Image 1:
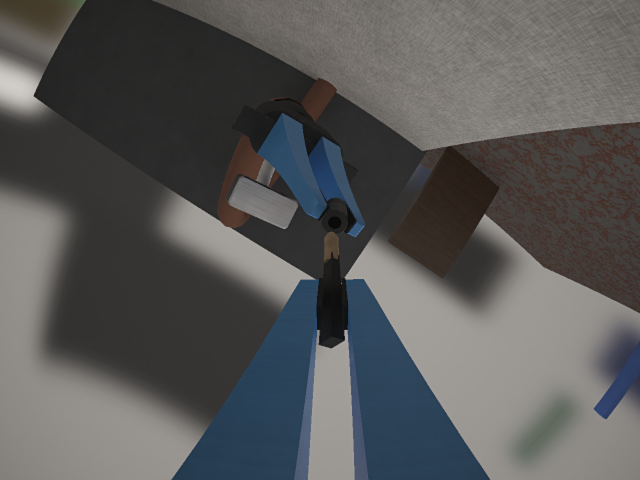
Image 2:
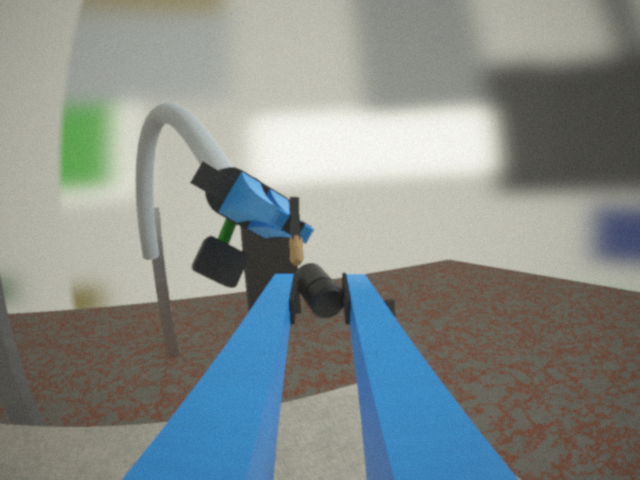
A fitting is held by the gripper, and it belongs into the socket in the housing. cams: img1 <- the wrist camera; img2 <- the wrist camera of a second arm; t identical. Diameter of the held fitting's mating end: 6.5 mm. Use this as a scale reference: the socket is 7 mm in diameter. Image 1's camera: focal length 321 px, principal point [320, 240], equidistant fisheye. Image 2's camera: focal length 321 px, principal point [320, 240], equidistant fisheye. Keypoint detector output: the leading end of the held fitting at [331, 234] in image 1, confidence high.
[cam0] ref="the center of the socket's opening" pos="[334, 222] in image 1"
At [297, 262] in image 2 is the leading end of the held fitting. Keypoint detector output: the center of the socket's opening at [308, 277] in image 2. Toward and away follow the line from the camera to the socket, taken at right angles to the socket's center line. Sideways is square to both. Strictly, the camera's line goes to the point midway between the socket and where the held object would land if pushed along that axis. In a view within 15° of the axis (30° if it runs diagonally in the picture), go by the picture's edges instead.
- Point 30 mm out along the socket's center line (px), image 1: [333, 247]
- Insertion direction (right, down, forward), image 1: [0.06, -0.40, 0.91]
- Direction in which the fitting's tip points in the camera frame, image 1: [0.02, -0.72, 0.69]
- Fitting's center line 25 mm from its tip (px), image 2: [295, 231]
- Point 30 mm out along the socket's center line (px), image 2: [290, 253]
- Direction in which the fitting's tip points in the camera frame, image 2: [0.09, 0.59, -0.80]
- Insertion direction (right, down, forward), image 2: [0.35, 0.30, -0.89]
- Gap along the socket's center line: 14.6 mm
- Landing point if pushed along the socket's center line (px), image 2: [307, 275]
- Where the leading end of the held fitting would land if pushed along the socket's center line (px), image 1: [332, 223]

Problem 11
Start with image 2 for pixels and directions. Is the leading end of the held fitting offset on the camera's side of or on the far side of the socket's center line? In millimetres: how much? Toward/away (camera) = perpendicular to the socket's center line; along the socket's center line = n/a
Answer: Camera's side, 1.4 mm

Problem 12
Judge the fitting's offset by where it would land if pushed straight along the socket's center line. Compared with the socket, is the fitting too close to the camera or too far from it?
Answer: Too close

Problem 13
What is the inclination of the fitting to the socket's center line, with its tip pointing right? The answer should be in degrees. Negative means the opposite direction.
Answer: -21

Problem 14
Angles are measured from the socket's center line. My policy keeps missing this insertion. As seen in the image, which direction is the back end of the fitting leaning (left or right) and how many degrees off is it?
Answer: Right, 21 degrees

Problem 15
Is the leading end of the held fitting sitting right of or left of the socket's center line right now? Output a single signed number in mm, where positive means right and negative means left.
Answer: 0.0

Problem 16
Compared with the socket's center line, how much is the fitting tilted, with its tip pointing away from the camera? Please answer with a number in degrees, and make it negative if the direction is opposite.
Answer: 7
